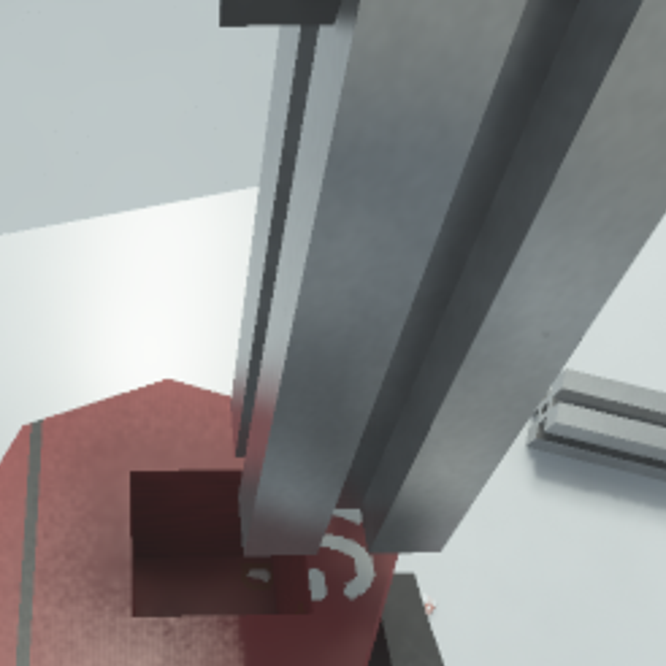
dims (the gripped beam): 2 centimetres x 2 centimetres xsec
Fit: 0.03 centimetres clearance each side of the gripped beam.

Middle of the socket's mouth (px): [217, 539]
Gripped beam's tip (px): [329, 474]
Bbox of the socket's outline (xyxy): [129, 468, 313, 617]
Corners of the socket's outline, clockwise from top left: [129, 471], [294, 468], [313, 613], [131, 617]
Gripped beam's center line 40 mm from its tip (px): [488, 16]
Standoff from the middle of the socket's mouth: 10.4 mm
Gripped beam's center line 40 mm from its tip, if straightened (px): [487, 15]
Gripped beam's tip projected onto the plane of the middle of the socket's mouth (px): [310, 530]

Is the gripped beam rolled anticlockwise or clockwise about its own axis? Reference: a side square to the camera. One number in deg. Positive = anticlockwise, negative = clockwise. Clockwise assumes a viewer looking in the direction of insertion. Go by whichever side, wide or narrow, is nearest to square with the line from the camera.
+22

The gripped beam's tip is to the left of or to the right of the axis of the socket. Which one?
Right

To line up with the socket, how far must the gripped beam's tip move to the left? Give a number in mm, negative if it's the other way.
+10.6

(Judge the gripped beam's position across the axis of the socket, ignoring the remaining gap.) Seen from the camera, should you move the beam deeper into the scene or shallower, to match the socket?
Shallower

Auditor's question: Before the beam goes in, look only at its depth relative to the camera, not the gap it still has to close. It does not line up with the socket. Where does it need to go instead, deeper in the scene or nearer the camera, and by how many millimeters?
Nearer the camera, 4.1 mm
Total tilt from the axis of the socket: 0 degrees
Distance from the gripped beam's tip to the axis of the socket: 11.3 mm
